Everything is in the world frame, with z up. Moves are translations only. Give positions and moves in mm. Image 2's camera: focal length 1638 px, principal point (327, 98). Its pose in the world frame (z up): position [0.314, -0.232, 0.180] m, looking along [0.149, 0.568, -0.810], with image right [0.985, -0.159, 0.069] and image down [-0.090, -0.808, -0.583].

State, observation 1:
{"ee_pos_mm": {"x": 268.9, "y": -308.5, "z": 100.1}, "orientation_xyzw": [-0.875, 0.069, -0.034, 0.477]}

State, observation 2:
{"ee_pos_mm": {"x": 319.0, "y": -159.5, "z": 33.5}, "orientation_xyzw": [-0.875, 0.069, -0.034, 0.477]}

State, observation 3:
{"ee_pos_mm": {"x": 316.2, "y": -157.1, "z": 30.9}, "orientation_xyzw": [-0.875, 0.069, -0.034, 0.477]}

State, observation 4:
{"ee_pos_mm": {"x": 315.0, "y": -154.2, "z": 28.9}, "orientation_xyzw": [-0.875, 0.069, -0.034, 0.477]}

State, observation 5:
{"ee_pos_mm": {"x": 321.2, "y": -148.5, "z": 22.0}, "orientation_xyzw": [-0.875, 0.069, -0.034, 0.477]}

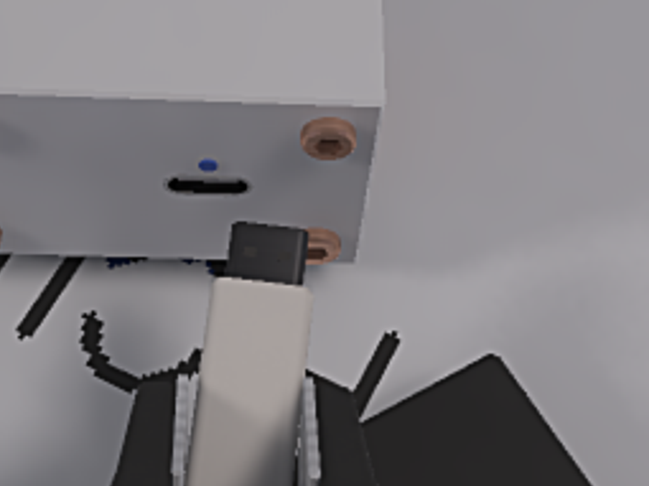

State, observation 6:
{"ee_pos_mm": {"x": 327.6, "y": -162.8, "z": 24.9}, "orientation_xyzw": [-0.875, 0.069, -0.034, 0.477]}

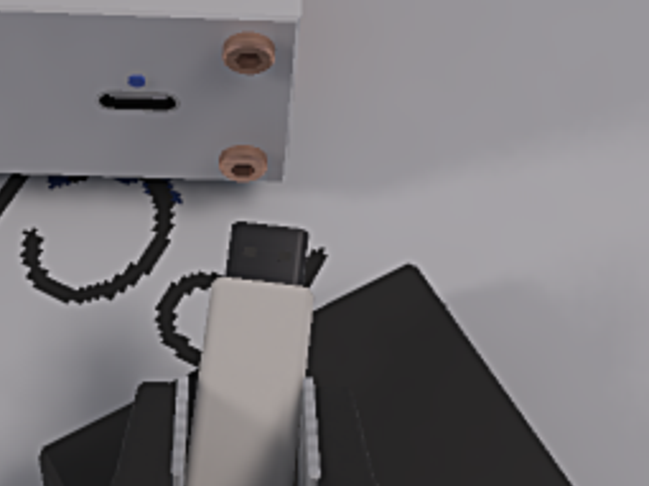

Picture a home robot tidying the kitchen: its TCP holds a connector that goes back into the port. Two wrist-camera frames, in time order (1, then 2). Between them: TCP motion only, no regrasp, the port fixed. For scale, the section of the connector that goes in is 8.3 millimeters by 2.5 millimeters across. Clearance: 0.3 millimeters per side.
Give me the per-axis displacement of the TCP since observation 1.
{"x": 58.7, "y": 145.7, "z": -75.2}

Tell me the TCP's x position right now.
327.6

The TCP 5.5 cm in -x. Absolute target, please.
{"x": 272.6, "y": -162.8, "z": 24.9}
